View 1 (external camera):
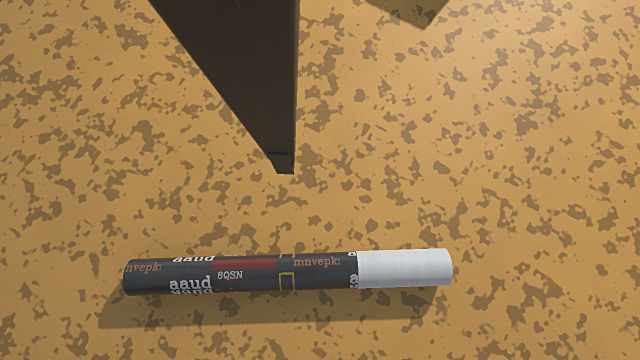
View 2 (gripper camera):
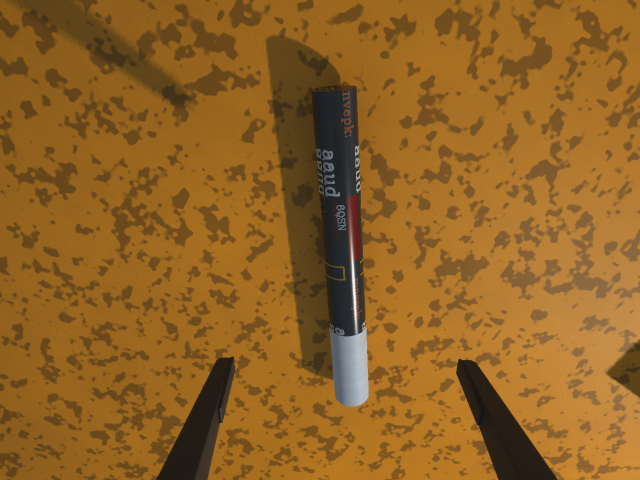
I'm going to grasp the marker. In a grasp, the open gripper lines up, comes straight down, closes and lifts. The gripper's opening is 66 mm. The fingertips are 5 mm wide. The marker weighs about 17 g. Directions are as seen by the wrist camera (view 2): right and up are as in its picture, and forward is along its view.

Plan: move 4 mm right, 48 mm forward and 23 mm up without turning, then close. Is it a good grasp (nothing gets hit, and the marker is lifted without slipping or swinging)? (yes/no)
no

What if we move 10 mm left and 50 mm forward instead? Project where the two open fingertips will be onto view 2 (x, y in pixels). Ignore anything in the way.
(233, 329) and (395, 331)

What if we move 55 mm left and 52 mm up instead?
(47, 187) and (271, 191)

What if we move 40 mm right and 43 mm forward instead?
(357, 333) and (524, 335)

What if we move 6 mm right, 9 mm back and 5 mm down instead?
(251, 390) and (489, 393)
